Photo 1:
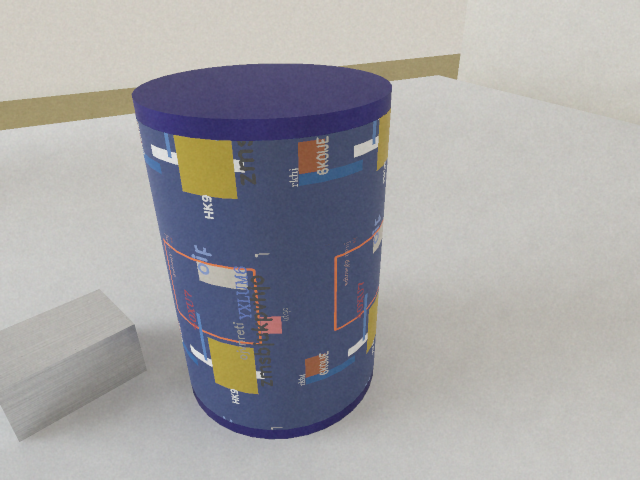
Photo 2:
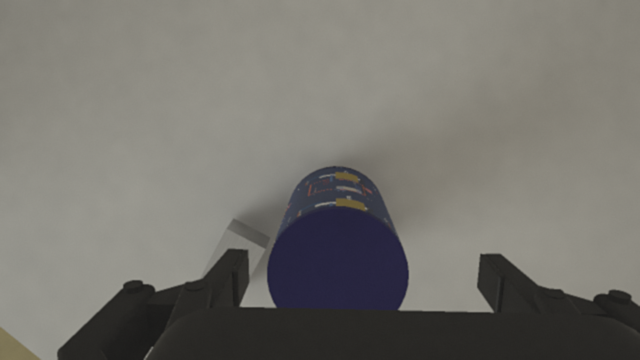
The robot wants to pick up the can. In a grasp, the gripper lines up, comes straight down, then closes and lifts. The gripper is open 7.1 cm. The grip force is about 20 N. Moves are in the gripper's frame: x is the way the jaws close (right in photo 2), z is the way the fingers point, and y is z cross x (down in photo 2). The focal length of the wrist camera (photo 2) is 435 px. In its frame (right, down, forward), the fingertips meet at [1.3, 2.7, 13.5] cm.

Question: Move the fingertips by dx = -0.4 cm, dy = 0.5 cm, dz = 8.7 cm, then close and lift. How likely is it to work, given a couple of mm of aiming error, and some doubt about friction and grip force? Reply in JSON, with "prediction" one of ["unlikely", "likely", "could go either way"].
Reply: {"prediction": "unlikely"}

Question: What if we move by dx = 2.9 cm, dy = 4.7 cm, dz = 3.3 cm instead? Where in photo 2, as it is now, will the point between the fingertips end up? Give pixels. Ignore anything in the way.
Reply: [426, 341]
